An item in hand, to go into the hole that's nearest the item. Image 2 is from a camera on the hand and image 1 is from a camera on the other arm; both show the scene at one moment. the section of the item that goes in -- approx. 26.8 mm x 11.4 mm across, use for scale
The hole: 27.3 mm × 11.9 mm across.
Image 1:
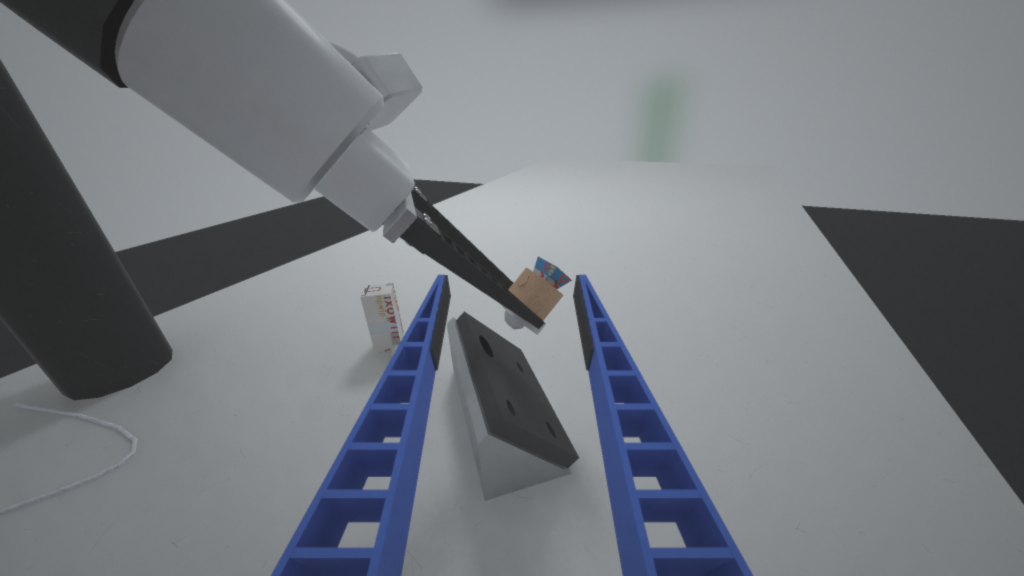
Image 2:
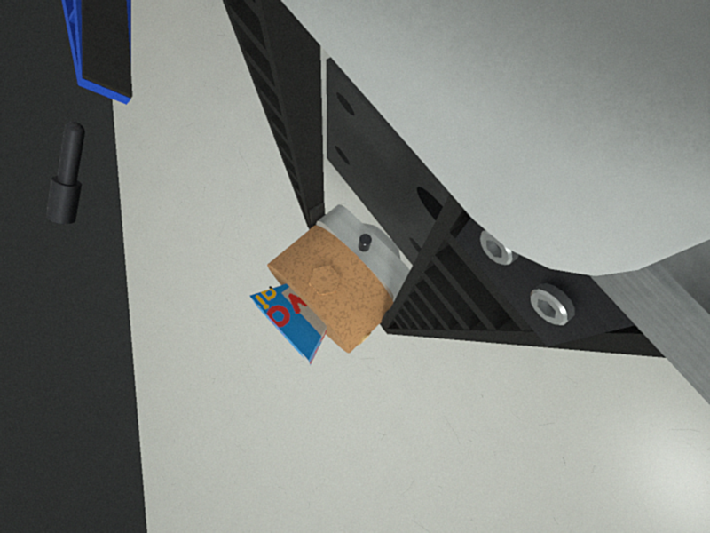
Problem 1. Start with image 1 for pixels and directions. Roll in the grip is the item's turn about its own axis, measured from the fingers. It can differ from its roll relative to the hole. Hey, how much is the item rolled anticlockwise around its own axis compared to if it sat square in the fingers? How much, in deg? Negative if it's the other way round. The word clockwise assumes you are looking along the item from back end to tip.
0

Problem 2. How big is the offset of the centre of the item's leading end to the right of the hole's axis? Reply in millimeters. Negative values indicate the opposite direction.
+1.7

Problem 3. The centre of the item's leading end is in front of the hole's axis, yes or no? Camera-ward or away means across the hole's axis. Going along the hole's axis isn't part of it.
yes

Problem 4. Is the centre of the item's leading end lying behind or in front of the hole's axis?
in front

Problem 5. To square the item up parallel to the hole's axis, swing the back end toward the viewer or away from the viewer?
toward

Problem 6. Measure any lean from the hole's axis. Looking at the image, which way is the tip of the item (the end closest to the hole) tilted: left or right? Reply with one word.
right

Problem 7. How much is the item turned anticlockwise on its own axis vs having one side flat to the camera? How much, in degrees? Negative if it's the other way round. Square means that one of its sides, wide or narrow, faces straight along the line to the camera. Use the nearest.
+33

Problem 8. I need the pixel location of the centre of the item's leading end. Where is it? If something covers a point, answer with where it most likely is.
(509, 324)

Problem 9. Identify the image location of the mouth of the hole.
(486, 346)

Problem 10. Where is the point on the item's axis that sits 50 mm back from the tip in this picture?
(552, 270)

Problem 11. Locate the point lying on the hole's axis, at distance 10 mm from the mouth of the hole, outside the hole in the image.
(495, 336)

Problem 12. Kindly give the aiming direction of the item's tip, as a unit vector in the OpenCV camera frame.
[-0.62, 0.78, 0.02]

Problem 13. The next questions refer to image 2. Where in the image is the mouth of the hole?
(438, 212)

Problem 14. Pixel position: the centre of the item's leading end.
(385, 238)

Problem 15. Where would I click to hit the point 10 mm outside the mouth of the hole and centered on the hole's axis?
(418, 225)

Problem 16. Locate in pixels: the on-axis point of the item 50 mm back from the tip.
(286, 326)

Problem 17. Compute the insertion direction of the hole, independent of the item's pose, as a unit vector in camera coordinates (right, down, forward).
[0.81, -0.54, 0.24]

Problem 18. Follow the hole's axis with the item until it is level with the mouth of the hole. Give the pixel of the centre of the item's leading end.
(433, 206)

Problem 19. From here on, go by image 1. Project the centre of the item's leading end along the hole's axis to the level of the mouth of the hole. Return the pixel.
(487, 348)
